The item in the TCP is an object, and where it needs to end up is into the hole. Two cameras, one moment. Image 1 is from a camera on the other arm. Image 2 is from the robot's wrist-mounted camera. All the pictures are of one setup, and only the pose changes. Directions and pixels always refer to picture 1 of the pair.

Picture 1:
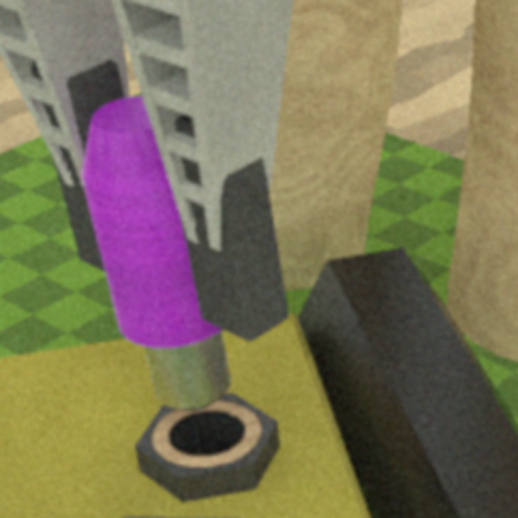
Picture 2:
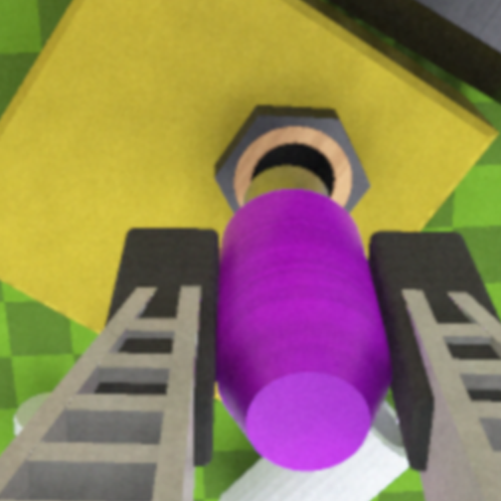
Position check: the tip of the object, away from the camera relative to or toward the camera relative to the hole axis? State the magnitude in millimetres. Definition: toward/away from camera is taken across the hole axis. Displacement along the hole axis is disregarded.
1 mm away

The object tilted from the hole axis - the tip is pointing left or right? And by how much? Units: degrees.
4 degrees right

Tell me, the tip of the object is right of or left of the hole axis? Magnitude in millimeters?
1 mm left
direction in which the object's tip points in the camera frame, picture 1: [0.08, 0.79, 0.61]

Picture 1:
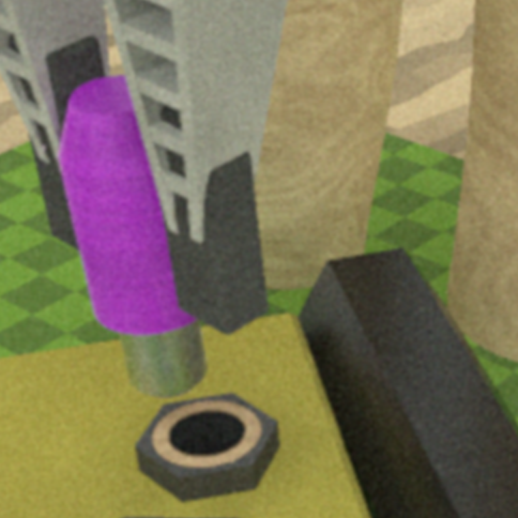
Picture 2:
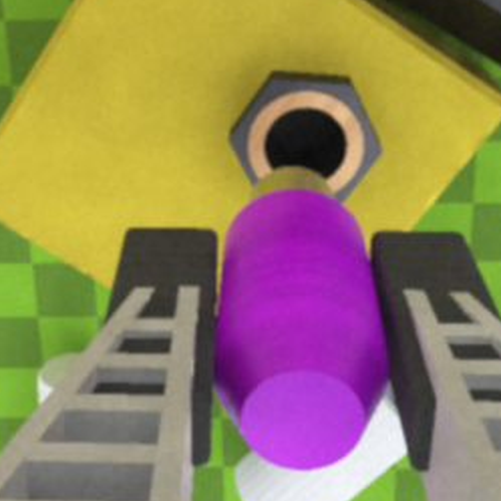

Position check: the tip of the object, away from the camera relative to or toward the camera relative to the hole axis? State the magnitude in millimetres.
1 mm toward

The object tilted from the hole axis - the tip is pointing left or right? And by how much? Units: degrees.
2 degrees right

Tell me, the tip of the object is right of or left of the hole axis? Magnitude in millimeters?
4 mm left
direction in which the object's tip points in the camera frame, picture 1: [0.04, 0.77, 0.63]

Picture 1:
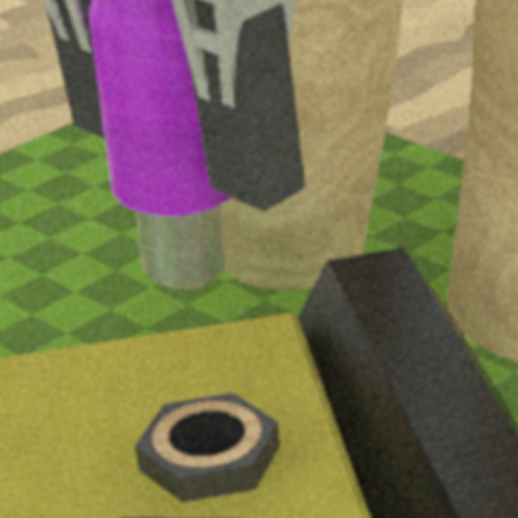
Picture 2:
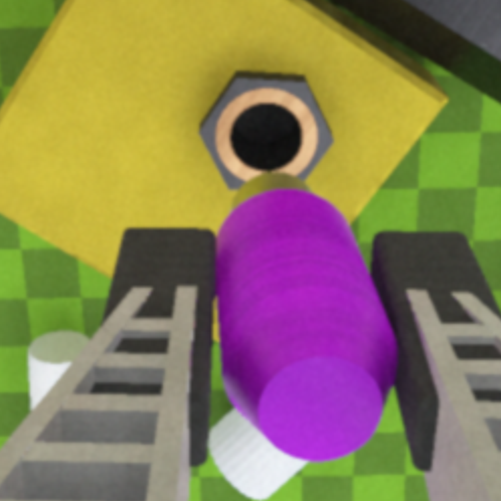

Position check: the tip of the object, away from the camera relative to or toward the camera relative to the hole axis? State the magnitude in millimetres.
0 mm

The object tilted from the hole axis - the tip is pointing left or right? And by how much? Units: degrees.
2 degrees left

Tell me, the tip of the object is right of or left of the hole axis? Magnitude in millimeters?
0 mm
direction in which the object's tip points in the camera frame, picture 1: [-0.02, 0.77, 0.64]

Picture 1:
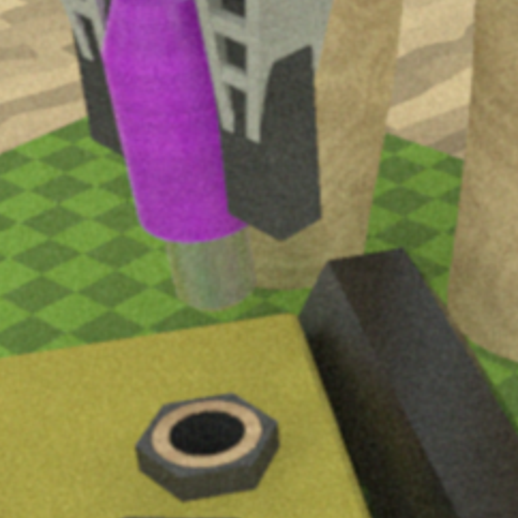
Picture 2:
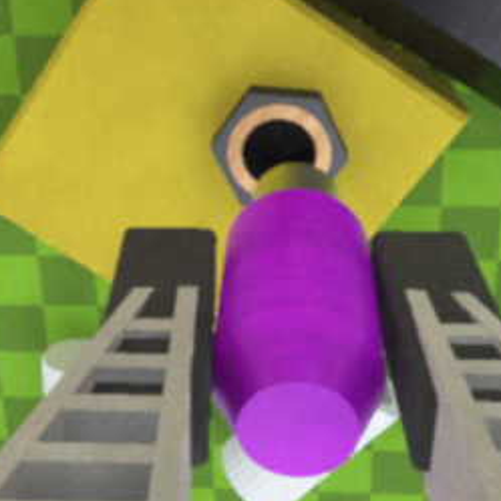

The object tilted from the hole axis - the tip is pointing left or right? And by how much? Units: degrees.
3 degrees right

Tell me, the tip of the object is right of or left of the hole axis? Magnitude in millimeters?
4 mm right
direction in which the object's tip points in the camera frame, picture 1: [0.06, 0.75, 0.66]
